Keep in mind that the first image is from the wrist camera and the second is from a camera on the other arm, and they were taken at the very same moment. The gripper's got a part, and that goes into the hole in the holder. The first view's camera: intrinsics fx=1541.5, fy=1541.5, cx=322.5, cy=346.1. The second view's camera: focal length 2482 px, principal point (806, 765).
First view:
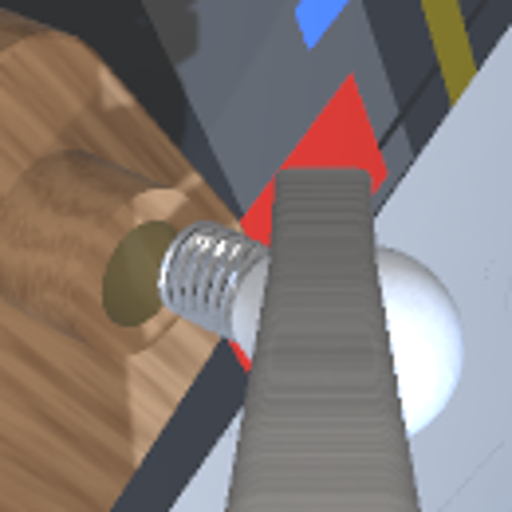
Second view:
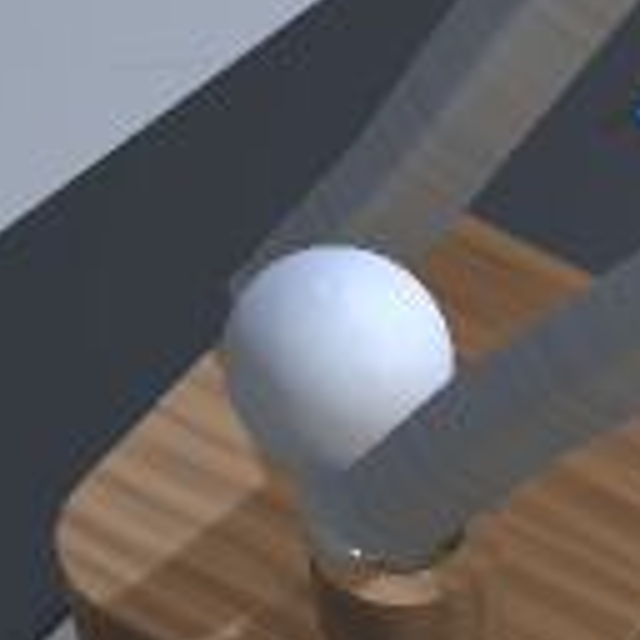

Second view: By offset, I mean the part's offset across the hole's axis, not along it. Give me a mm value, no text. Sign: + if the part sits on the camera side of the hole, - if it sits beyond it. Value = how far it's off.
1.2
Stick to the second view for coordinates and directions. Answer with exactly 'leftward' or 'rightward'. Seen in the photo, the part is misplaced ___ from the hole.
leftward
